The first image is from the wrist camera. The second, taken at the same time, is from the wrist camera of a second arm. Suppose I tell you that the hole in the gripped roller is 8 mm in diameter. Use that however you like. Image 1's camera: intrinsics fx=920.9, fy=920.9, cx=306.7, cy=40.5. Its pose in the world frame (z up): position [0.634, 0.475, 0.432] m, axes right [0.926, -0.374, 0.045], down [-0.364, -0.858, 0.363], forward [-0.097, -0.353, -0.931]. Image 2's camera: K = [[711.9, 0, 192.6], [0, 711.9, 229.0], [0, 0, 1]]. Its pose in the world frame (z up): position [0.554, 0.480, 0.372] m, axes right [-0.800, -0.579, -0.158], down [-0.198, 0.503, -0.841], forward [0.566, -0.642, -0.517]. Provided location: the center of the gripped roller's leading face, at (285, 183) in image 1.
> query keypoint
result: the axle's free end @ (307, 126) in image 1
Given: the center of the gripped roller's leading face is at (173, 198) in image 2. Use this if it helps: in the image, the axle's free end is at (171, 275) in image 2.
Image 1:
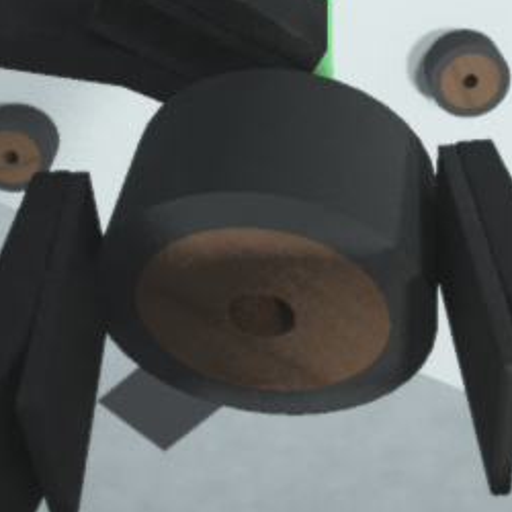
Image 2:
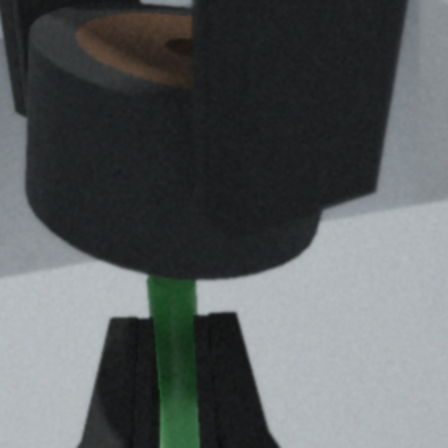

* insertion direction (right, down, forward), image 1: [0.02, -0.45, 0.89]
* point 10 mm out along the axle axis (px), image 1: (305, 165)
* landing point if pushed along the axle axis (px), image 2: (178, 284)
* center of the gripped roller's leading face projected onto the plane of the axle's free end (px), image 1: (289, 124)
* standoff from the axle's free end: 14.6 mm
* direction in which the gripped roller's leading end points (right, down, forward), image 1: [0.11, -0.59, 0.80]
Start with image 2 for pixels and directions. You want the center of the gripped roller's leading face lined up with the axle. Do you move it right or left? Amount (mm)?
left, 1.1 mm
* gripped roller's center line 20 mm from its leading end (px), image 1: (263, 307)
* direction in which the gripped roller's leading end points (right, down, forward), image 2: [-0.15, 0.85, 0.51]
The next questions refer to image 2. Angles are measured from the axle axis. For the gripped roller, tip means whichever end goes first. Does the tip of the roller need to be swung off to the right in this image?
Yes.
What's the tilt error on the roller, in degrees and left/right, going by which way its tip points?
11° left
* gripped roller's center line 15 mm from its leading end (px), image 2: (189, 96)
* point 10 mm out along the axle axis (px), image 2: (167, 219)
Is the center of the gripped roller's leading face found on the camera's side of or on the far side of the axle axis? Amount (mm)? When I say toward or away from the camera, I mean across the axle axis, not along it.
camera's side, 2.4 mm
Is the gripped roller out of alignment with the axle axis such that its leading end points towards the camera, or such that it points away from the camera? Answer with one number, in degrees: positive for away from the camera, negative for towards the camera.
0
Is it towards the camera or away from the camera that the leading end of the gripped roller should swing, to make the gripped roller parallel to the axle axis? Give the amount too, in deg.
0°
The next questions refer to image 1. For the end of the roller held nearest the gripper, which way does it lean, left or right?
left
